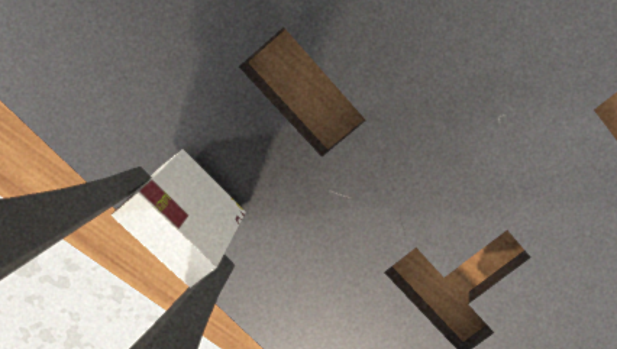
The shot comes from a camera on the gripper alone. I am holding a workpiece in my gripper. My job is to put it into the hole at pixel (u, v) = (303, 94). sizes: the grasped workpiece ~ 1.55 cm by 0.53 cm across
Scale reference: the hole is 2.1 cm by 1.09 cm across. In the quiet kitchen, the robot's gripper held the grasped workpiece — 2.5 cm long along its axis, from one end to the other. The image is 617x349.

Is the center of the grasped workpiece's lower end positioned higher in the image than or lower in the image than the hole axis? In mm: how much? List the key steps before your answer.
Tip at (203, 189), hole at (303, 94)
Gap along the axis ≈ 2.4 mm
Pushed straight in, it lands at (208, 186)
Its miss has a component of 91.6 px down in the image
Scale that way ≈ 5.44 px/mm
Offset = 91.6 / 5.44 = 16.8 mm
=> Lower, 16.8 mm
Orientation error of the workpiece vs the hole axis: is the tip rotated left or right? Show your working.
Tip at (203, 189)
20 mm back along its center line: (174, 229)
If it were straight, that would be at (158, 228)
The difference has a component of 15.9 px right
At about 6.57 px/mm, that's 15.9 / 6.57 = 2.4 mm
Its back end leans asin(2.4 / 20) = 7° that way, so its tip points left
=> Left
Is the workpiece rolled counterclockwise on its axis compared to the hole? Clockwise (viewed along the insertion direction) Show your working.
Across its tip, its midline runs from (171, 157) to (234, 220)
Matched to the hole, that would run from (170, 158) to (235, 219)
So it's rolled about 2° clockwise
=> No
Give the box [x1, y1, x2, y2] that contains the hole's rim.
[238, 26, 366, 157]
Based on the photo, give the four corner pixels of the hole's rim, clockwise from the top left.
(238, 66), (283, 26), (366, 120), (321, 157)
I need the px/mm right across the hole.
5.7
